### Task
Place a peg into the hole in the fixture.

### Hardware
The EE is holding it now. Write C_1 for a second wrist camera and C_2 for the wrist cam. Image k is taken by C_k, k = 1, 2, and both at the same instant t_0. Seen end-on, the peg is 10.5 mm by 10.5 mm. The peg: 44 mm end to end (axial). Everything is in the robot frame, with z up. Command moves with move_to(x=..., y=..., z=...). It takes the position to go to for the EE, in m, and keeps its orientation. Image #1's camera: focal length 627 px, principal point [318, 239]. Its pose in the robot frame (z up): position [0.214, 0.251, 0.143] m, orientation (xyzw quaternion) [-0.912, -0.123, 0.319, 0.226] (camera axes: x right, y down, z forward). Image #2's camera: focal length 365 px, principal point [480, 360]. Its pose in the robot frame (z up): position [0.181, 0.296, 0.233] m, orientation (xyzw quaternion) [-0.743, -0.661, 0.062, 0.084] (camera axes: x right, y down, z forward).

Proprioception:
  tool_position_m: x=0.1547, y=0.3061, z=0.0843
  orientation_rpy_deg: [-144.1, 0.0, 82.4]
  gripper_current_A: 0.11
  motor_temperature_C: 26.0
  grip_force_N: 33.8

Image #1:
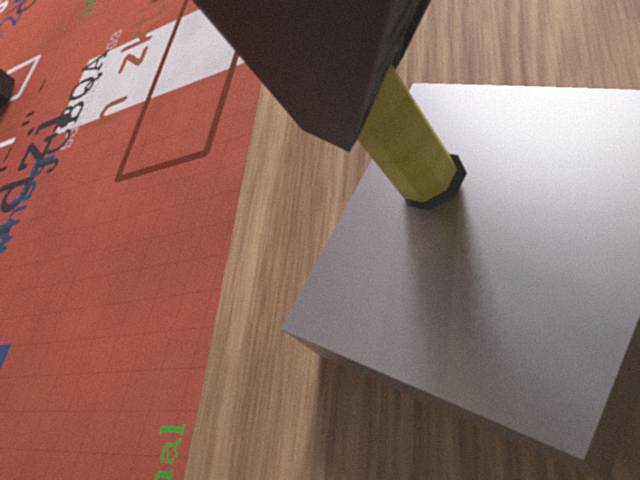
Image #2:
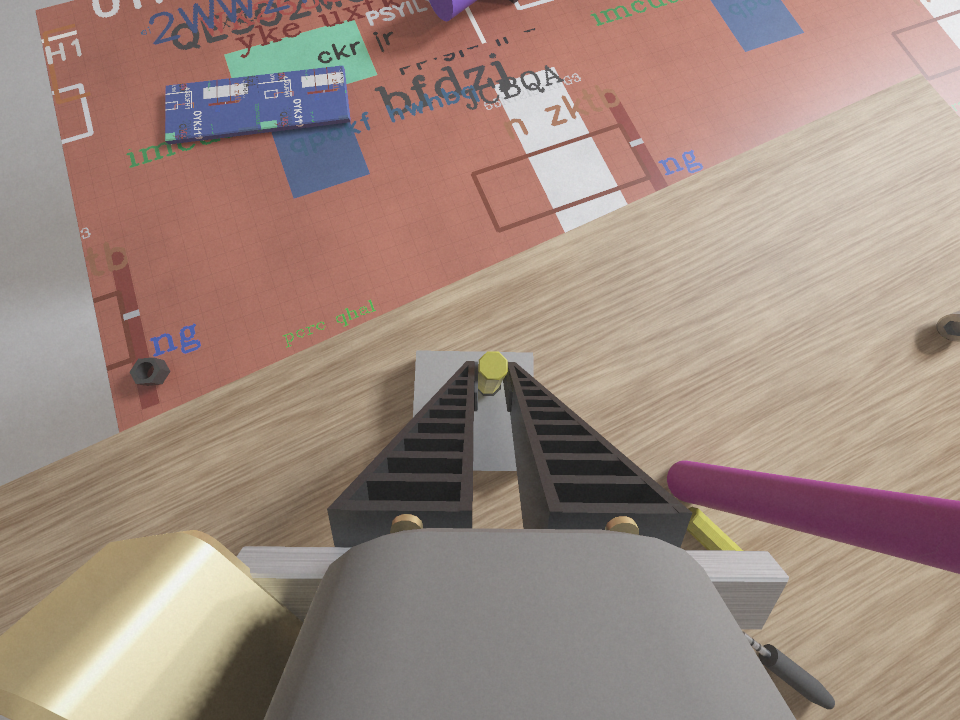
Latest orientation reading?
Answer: [-144.1, 0.0, 82.4]
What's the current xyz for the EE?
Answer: x=0.1547, y=0.3061, z=0.0843
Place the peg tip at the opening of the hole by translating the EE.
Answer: move_to(x=0.1550, y=0.3064, z=0.0829)
